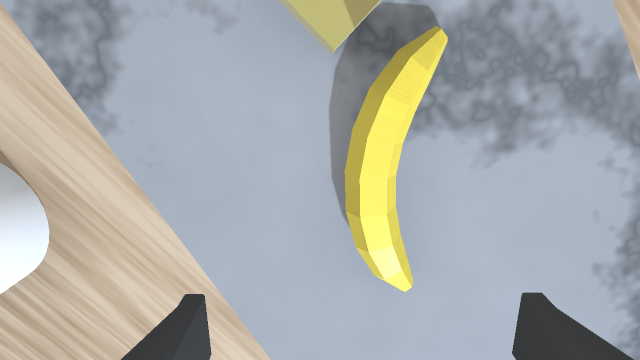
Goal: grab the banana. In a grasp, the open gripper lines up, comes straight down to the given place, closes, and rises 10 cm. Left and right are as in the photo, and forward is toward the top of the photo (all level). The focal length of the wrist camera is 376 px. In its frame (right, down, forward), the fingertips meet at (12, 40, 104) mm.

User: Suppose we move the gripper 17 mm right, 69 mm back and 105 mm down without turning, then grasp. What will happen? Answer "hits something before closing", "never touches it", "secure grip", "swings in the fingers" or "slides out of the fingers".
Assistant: never touches it

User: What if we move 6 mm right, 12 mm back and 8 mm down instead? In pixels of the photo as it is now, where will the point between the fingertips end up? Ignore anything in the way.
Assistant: (378, 338)

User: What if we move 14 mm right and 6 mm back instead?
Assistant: (411, 343)

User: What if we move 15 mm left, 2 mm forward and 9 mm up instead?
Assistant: (305, 339)

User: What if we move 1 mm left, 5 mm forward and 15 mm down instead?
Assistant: (353, 279)

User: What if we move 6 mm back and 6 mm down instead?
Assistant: (358, 327)

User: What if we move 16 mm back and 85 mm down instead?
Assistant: (344, 241)
